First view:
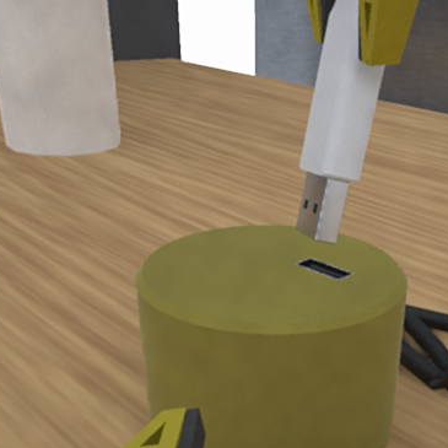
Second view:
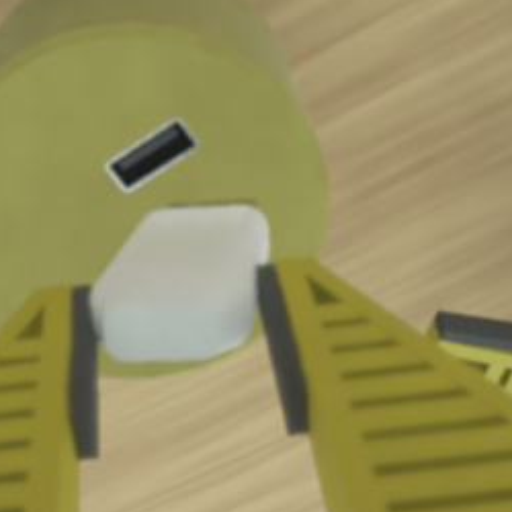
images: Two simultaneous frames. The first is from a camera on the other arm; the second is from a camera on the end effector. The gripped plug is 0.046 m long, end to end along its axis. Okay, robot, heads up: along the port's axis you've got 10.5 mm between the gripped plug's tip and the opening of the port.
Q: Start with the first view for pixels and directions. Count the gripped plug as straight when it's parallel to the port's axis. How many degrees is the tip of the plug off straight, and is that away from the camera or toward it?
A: 12°, toward the camera
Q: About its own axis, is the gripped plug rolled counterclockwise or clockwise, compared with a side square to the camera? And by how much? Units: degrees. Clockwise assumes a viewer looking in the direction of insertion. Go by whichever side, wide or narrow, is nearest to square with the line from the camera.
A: counterclockwise, 22 degrees
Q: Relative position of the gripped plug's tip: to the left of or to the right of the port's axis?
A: left
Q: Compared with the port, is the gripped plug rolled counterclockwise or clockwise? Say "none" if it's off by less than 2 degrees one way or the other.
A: clockwise
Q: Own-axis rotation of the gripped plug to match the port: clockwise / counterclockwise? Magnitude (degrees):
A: counterclockwise, 29 degrees
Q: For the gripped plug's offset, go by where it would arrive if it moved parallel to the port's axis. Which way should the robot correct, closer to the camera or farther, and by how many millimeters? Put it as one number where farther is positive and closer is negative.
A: +9.4 mm
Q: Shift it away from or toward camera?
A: Away
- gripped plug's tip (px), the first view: [315, 236]
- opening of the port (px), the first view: [324, 268]
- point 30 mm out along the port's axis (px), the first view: [329, 126]
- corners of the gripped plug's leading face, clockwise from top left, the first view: [294, 229], [314, 232], [336, 244], [315, 240]
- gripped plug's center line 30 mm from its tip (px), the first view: [348, 78]
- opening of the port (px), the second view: [151, 155]
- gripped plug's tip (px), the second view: [214, 216]
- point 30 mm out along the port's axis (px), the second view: [151, 256]
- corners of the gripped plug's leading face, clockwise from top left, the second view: [169, 202], [257, 197], [259, 230], [172, 234]
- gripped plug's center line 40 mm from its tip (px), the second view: [171, 310]
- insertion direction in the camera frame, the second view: [-0.01, -0.47, 0.88]
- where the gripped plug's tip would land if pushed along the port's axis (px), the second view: [210, 183]
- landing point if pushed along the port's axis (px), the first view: [313, 285]
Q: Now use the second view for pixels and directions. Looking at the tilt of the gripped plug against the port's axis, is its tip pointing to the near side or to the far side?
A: far side
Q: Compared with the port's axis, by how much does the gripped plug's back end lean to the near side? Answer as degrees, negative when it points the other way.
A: 13
